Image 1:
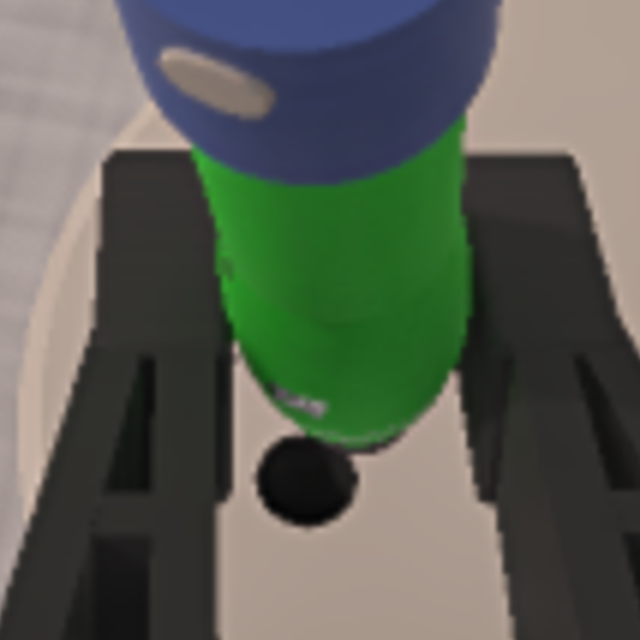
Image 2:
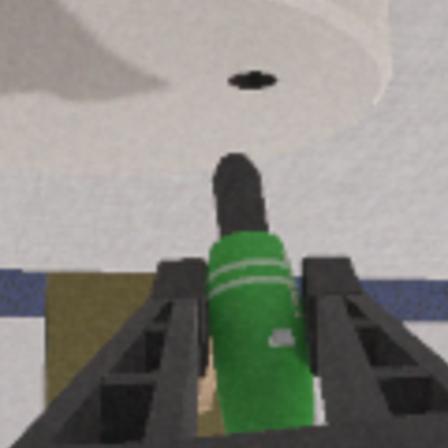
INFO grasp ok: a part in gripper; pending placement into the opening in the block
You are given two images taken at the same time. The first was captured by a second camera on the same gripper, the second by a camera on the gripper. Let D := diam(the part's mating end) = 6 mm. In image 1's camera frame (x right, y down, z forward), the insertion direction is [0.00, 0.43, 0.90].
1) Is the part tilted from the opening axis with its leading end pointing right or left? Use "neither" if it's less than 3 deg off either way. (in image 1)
Right
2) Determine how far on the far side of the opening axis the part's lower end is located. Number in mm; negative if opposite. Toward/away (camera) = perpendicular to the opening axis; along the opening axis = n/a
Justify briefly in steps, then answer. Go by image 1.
Image 1: leading end at (361, 412), opening at (306, 479)
Image 2: leading end at (233, 159), opening at (252, 80)
Let g be the gap along the axis, d the offset away from image 1's camera, and s the offset to the right in image 1
s ≈ 2.5 mm
In image 1 it looks 4.2 mm out along the axis: 0.37 g + 0.93 d - 0.02 s = 4.2
In image 2 it looks 9.6 mm out along the axis: 0.93 g + 0.35 d - 0.07 s = 9.6
Solving: g = 10.3 mm, d = 0.5 mm
Answer: +0.5
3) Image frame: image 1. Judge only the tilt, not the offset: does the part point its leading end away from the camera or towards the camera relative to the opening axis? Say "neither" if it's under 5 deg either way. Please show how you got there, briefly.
If it were straight, the part would be seen about 24° from end-on
It's seen about 13° from end-on
Its tail end leans 24 - 13 = 11° towards the camera, so its leading end points away from the camera
Answer: Away
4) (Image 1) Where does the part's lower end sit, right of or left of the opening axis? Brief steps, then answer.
Leading end at (361, 412), opening at (306, 479)
Gap along the axis ≈ 10.2 mm
Pushed straight in, it lands at (348, 478)
Its miss has a component of 41.2 px right
Scale that way ≈ 16.44 px/mm
Offset = 41.2 / 16.44 = 2.5 mm
Answer: Right
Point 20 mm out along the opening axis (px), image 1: (326, 339)
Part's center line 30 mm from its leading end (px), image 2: (266, 396)
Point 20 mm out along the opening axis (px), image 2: (256, 237)
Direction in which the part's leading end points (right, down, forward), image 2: [-0.13, -0.89, 0.44]
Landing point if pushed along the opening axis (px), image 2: (232, 81)
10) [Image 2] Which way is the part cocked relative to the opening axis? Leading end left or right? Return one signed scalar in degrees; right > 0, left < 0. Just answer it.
-6
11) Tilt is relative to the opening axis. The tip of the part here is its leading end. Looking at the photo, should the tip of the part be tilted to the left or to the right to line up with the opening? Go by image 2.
To the right.
